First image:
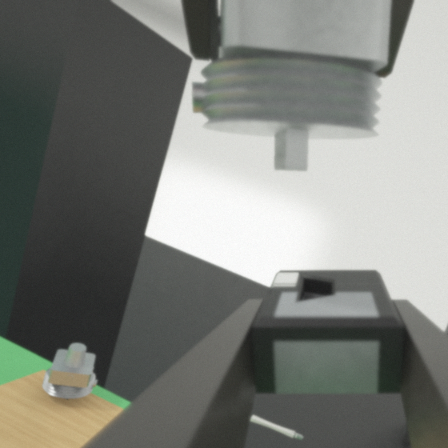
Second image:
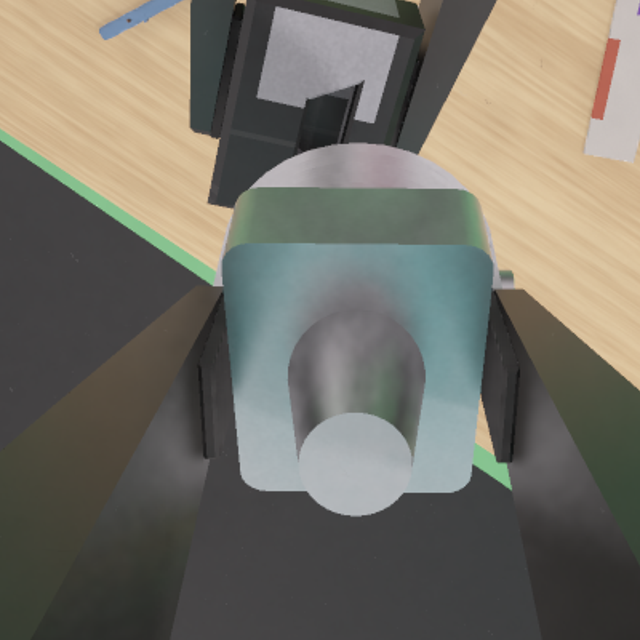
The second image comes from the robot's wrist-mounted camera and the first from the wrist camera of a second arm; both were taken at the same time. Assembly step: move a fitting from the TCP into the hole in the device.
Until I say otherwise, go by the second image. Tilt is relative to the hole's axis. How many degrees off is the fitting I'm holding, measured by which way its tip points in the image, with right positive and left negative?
2.9°
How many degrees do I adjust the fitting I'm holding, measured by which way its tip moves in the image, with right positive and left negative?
-2.9°
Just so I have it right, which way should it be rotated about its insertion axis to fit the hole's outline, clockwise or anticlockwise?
Clockwise
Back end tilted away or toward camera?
away
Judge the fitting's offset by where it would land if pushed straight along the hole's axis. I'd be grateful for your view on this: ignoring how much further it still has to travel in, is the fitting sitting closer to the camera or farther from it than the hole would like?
farther
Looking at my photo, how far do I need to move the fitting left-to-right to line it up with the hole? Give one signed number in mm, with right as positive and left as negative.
-5 mm
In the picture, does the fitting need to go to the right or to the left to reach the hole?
It needs to go to the left.
